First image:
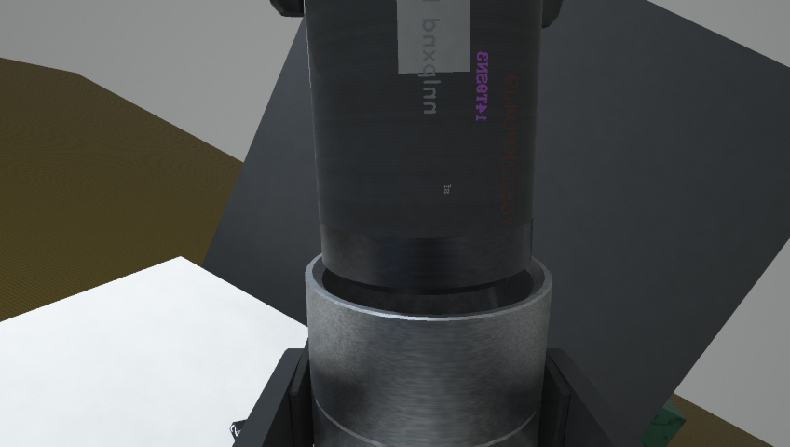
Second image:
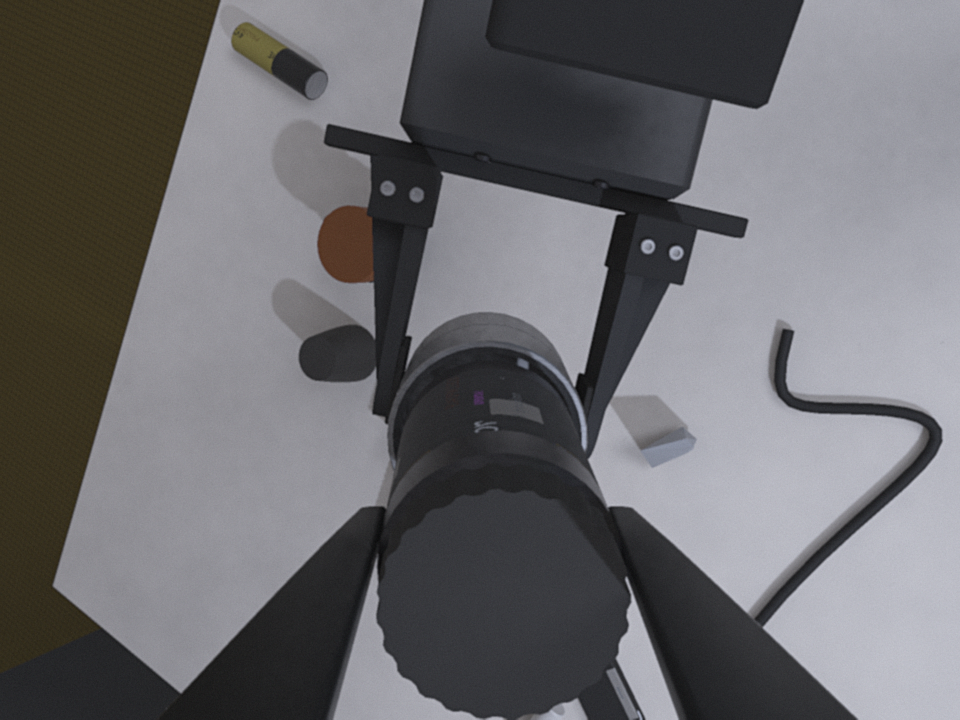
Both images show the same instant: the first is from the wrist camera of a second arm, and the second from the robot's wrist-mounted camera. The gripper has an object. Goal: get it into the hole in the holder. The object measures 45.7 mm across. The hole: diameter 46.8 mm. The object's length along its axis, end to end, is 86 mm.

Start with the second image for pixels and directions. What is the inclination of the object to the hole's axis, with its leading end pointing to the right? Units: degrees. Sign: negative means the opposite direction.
-1
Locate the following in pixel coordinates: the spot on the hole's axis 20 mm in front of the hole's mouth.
[487, 463]
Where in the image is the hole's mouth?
[487, 439]
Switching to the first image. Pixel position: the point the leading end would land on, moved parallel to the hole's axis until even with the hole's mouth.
[425, 264]
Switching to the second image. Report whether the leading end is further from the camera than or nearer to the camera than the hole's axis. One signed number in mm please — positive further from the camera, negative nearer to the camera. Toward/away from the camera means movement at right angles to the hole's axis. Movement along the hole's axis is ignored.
0.4
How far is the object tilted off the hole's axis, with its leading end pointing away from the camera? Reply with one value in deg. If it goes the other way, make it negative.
-2
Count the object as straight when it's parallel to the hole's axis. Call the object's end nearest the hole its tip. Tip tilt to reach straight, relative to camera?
2° away from the camera.
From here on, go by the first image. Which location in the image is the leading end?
[425, 260]
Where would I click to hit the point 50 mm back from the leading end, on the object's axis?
[422, 21]
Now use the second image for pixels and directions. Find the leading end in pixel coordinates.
[488, 441]
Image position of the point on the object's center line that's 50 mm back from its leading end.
[495, 520]
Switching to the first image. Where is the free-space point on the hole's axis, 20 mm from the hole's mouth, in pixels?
[427, 176]
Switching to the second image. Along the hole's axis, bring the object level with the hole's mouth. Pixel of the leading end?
[488, 440]
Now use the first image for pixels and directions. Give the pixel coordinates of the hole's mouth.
[426, 264]
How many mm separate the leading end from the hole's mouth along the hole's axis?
0.9 mm
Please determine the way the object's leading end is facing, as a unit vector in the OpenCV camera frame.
[0.03, 0.98, 0.22]
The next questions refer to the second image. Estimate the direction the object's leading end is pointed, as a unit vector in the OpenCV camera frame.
[-0.02, -0.24, 0.97]
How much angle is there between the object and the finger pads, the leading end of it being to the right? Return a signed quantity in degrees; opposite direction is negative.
-1
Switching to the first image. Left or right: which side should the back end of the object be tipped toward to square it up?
Right
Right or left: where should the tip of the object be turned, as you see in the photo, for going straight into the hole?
left
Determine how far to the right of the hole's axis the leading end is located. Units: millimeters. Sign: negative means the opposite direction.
-0.3
